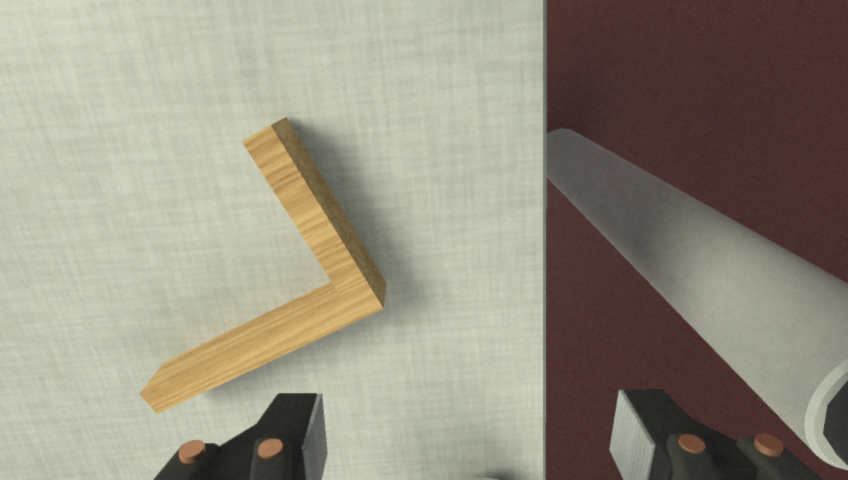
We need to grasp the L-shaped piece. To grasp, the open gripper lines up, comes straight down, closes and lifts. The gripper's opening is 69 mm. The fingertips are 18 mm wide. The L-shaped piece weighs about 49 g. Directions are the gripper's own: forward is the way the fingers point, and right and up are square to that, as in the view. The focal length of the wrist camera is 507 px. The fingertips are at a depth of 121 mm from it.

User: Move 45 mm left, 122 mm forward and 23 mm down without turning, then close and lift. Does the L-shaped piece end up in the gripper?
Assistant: Yes
